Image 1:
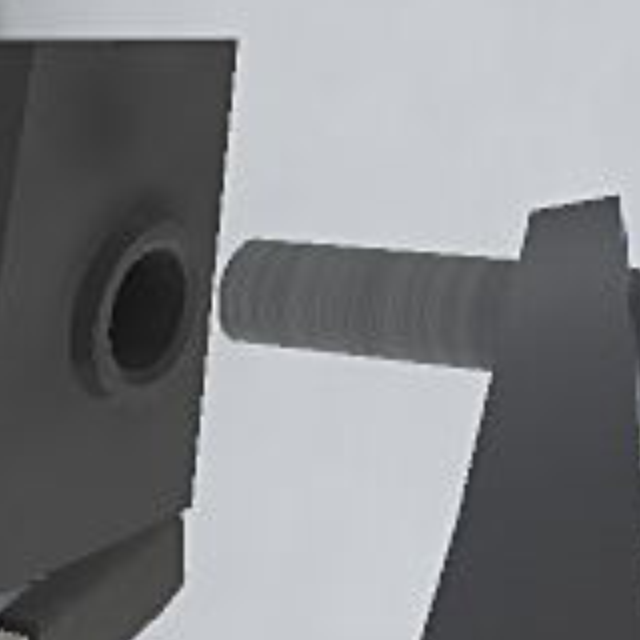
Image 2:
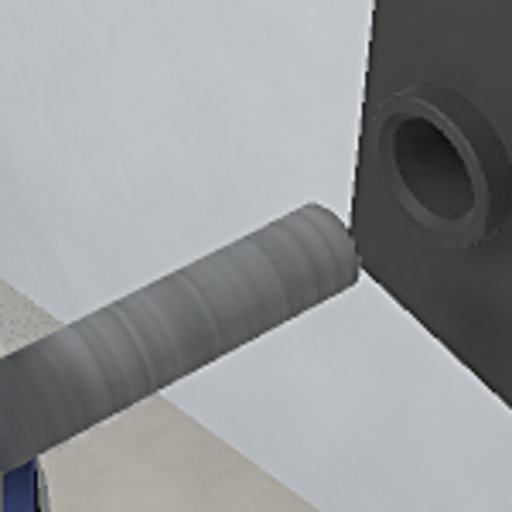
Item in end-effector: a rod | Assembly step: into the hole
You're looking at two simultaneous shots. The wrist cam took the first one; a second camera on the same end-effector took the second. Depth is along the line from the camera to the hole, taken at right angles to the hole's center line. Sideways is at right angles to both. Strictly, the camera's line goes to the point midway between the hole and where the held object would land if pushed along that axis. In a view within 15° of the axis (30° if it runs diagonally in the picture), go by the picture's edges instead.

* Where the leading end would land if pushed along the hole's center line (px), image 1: [156, 280]
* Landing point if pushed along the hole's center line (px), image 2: [424, 195]
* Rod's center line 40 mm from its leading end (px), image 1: [478, 312]
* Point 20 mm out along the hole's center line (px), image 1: [261, 321]
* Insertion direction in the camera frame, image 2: [0.87, -0.38, 0.31]
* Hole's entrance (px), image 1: [156, 309]
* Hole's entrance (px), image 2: [424, 173]
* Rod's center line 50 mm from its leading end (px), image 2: [18, 407]
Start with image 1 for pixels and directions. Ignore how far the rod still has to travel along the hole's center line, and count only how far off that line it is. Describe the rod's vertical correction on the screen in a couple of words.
Move it down
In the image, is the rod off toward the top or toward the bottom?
Top
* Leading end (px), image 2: [333, 243]
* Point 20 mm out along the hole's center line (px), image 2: [312, 230]
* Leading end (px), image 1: [243, 288]
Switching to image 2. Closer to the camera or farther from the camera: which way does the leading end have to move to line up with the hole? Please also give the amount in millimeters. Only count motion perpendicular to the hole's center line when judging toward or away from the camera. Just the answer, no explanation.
Closer, 2.9 mm
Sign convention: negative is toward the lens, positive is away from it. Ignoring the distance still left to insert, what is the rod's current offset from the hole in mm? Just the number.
2.9
